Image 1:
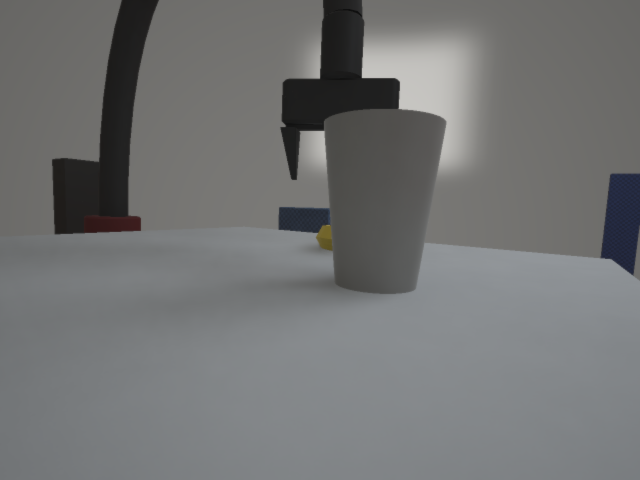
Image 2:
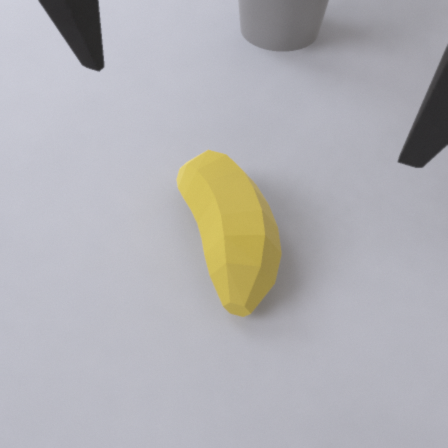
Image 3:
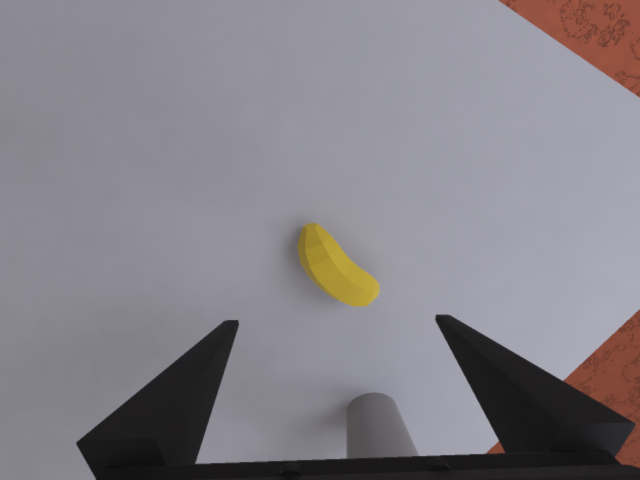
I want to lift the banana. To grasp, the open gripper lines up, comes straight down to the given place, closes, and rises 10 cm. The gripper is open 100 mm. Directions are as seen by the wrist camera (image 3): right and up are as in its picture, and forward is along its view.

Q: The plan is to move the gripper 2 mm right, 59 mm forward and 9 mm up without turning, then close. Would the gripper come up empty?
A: Yes.

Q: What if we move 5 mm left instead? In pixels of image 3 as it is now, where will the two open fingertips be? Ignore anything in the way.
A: [227, 322] and [424, 317]

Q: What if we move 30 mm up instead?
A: [238, 263] and [435, 259]

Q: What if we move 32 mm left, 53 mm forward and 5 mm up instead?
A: [219, 290] and [357, 287]

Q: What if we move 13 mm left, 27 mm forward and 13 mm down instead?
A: [233, 327] and [393, 323]

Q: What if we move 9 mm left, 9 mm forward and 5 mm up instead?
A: [228, 308] and [411, 303]

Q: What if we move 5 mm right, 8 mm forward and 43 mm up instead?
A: [253, 238] and [437, 234]

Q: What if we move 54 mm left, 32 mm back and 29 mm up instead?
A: [64, 274] and [333, 268]

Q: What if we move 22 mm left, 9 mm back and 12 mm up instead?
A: [184, 303] and [397, 298]
